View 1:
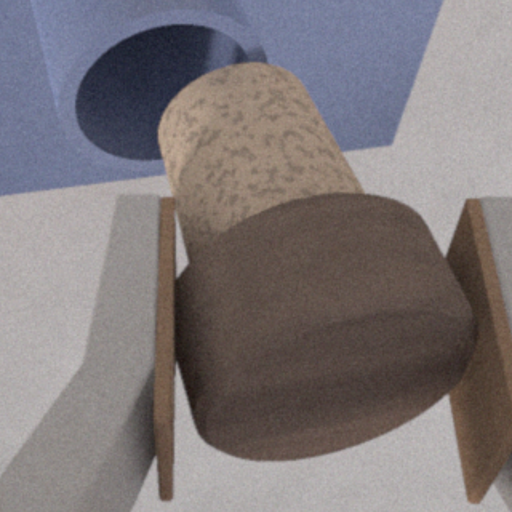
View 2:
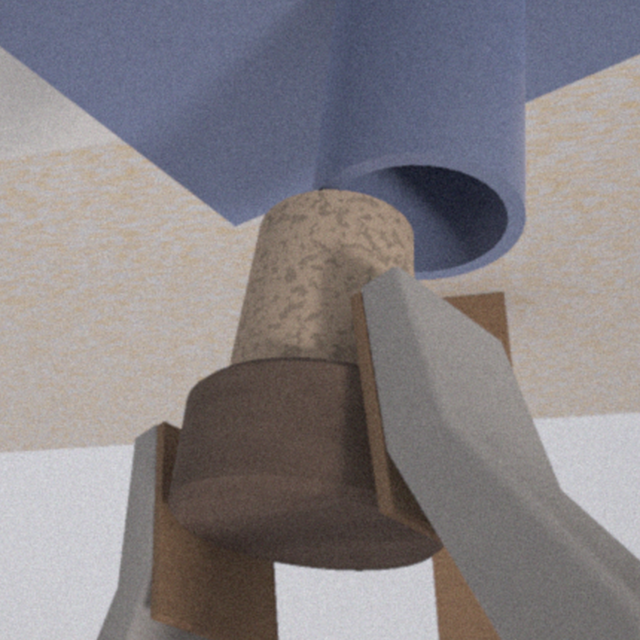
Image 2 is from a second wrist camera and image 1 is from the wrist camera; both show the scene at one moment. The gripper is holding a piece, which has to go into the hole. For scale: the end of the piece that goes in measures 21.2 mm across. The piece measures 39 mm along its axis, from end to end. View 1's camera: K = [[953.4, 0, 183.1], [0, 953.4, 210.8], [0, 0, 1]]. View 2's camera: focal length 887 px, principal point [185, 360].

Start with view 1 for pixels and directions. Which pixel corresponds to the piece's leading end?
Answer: [234, 122]
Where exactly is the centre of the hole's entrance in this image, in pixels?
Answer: [165, 96]
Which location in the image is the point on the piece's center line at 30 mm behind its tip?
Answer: [313, 321]
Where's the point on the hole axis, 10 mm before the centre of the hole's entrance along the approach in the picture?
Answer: [186, 157]
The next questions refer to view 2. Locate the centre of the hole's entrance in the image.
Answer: [413, 223]
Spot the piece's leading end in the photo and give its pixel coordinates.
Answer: [335, 237]
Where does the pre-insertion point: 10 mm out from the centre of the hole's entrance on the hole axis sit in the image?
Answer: [409, 292]
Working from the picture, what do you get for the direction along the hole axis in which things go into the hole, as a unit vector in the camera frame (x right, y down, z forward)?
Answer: [0.17, -0.88, 0.44]
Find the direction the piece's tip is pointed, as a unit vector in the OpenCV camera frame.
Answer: [0.16, -0.88, 0.44]
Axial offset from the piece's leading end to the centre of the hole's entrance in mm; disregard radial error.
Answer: 1.5 mm
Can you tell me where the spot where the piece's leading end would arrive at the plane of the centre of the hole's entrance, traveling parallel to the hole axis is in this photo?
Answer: [336, 227]
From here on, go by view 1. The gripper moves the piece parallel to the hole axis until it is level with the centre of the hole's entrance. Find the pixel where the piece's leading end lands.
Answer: [230, 114]
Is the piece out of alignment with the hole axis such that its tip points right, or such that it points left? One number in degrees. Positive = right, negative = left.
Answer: 0
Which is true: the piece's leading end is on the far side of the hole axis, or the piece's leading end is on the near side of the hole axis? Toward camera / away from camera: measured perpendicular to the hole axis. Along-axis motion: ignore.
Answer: Far side
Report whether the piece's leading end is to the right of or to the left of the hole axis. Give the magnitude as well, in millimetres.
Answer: Right, 6.7 mm
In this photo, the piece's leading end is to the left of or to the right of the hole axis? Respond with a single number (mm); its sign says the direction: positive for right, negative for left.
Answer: 6.7
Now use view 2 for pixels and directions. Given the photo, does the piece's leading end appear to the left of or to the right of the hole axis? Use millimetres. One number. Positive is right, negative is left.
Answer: -9.4
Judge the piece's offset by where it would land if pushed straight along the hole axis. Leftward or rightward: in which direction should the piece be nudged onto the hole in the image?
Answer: Rightward
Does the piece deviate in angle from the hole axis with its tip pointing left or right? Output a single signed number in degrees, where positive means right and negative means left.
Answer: 0
